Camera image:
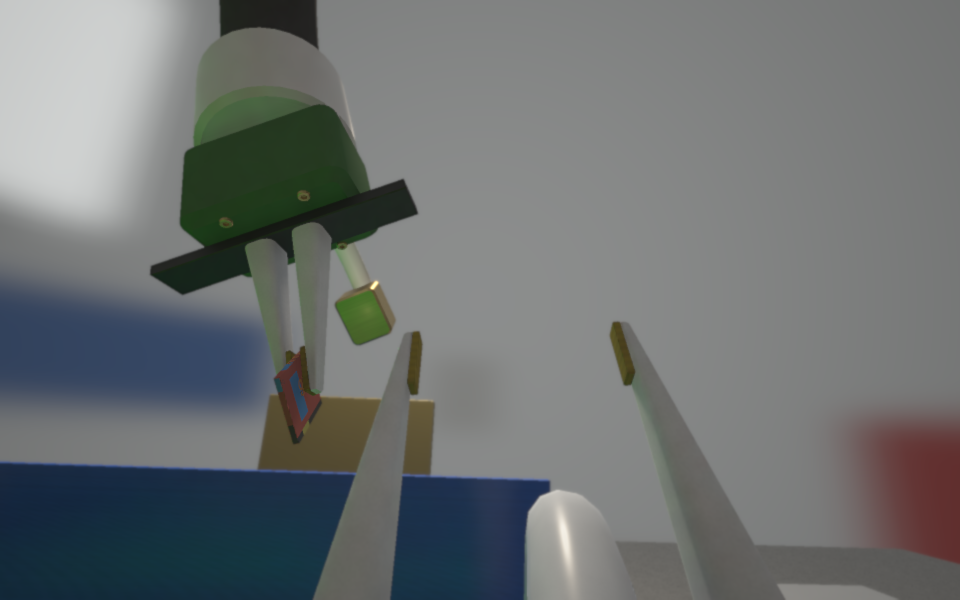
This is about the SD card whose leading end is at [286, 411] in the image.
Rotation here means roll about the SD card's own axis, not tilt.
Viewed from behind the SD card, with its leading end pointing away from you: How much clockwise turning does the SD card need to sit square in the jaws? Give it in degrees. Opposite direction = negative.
8
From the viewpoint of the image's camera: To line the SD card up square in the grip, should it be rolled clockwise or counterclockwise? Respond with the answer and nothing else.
counterclockwise
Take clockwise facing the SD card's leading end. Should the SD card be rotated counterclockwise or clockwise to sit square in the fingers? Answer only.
counterclockwise
